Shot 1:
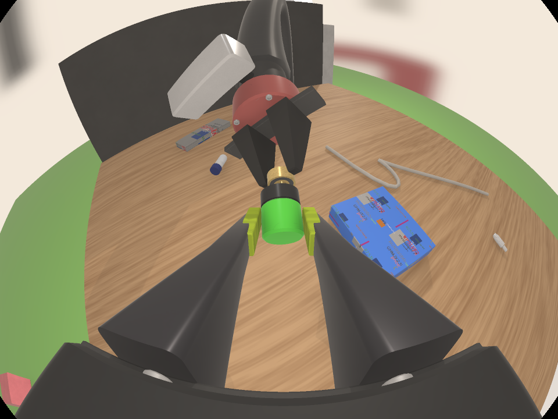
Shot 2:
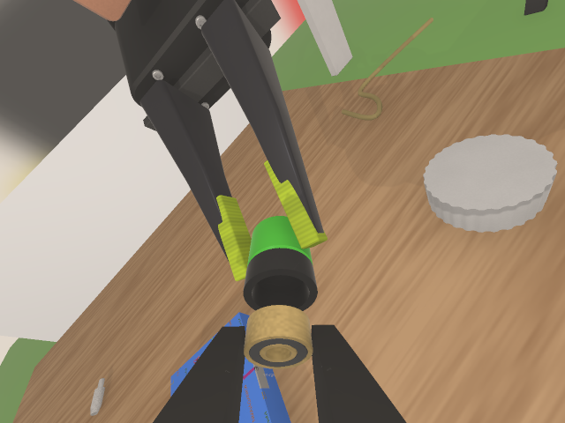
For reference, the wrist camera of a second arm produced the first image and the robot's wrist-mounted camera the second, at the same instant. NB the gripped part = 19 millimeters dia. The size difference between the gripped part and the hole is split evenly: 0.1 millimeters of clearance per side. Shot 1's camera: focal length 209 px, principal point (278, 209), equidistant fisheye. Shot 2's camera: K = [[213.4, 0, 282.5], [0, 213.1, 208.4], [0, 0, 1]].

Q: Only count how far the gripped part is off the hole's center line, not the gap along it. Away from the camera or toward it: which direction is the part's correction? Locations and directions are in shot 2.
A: Toward the camera.

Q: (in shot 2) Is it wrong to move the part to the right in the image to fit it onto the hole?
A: No
